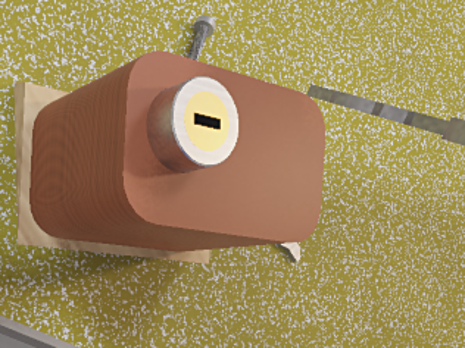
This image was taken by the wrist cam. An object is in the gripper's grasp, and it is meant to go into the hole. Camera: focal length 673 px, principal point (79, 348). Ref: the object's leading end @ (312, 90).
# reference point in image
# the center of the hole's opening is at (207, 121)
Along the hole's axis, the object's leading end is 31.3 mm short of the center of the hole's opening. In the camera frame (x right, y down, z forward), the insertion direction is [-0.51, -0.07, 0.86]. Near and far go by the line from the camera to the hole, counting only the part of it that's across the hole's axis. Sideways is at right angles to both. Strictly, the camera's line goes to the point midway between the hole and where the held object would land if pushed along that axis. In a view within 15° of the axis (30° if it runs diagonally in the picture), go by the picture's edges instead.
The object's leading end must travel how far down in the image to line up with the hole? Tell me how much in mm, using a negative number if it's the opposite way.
-0.7
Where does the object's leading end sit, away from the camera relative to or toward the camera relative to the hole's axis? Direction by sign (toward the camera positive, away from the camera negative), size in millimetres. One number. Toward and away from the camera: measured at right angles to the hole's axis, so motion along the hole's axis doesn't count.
1.1
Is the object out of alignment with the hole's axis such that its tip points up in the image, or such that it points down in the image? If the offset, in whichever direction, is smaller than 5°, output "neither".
Up
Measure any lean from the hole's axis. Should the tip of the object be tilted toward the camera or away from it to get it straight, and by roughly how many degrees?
Toward the camera, 11°
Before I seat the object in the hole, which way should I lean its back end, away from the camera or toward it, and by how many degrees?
Away from the camera, by 11 degrees.
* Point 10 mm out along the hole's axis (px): (237, 111)
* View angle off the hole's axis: 43°
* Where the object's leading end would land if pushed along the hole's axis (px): (204, 125)
